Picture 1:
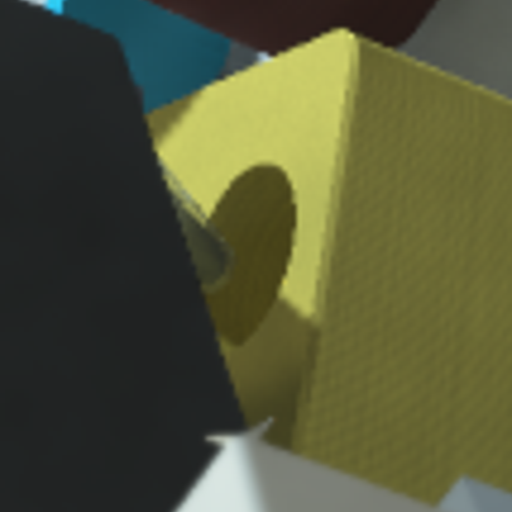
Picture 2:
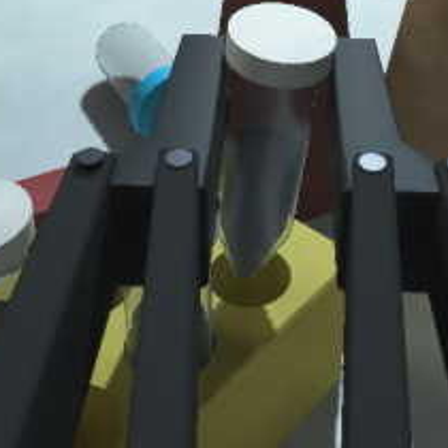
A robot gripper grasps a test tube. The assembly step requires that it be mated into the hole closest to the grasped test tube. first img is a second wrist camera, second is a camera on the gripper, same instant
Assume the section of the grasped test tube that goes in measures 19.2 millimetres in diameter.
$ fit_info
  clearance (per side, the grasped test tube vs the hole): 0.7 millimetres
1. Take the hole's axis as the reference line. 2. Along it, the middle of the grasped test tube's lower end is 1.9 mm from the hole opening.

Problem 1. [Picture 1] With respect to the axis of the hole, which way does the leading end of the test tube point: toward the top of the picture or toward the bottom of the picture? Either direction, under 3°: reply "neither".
down
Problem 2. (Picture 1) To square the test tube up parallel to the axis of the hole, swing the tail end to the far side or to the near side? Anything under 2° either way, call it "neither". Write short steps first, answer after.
Leading end at (221, 268)
10 mm back along its center line: (143, 230)
If it were straight, that would be at (136, 235)
The difference has a component of 3.9 px to the near side
At about 4.09 px/mm, that's 3.9 / 4.09 = 1.0 mm
Its tail end leans asin(1.0 / 10) = 6° that way, so its leading end points to the far side
Answer: far side
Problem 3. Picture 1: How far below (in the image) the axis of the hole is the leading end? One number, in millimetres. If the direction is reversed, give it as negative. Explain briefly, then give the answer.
Leading end at (221, 268), hole at (240, 256)
Gap along the axis ≈ 1.9 mm
Pushed straight in, it lands at (237, 275)
Its miss has a component of 18.8 px toward the bottom of the picture
Scale that way ≈ 9.7 px/mm
Offset = 18.8 / 9.7 = 1.9 mm
Answer: 1.9
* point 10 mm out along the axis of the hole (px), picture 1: (157, 223)
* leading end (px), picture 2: (244, 273)
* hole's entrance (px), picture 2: (249, 274)
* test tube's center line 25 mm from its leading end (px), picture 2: (256, 195)
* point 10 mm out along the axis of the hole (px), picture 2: (249, 243)
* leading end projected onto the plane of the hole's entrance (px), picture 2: (243, 279)
